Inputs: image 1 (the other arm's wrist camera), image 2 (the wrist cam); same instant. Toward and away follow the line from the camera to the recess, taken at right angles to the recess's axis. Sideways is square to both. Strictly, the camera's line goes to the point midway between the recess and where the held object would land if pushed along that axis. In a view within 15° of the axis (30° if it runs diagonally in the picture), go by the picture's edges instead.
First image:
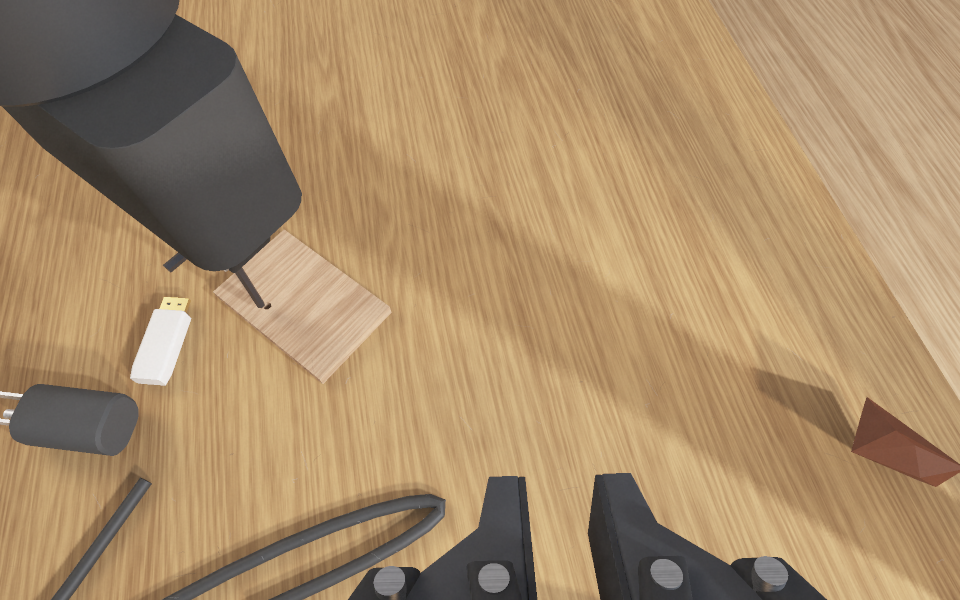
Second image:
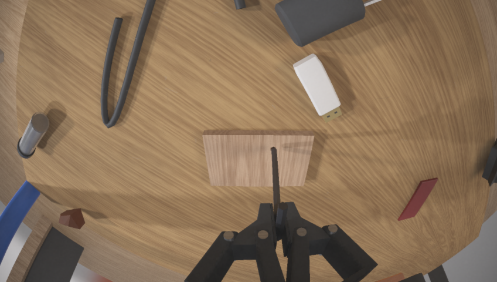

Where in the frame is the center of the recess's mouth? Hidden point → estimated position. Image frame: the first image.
(267, 305)

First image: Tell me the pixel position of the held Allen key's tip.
(261, 305)

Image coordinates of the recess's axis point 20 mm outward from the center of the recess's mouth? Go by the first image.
(254, 287)

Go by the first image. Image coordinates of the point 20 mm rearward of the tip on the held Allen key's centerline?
(249, 287)

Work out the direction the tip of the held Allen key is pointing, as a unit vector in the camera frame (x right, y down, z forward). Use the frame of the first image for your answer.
[-0.03, 0.47, 0.88]

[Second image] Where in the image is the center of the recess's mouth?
(273, 149)

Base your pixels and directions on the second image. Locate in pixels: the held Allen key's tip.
(274, 150)

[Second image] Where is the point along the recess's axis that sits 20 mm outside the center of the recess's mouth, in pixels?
(275, 166)

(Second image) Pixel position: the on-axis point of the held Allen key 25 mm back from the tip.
(275, 173)

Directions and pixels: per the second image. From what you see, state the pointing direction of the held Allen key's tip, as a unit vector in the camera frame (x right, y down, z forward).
[0.06, -0.57, 0.82]

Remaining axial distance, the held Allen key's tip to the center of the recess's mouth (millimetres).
4 mm

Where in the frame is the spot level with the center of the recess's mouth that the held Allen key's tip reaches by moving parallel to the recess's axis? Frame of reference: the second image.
(273, 146)

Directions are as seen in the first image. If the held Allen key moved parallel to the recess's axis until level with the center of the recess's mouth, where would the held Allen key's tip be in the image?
(263, 308)

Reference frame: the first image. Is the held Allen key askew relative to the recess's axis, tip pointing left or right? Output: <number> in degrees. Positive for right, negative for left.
-1

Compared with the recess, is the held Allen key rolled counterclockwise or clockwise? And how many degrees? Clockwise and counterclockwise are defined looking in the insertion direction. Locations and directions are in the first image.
Unclear from this view: probably between 11° clockwise and 23° counterclockwise. I'd look again from closer, or from another side.

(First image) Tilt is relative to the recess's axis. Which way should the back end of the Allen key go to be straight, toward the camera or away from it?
Away from the camera, by 2°.
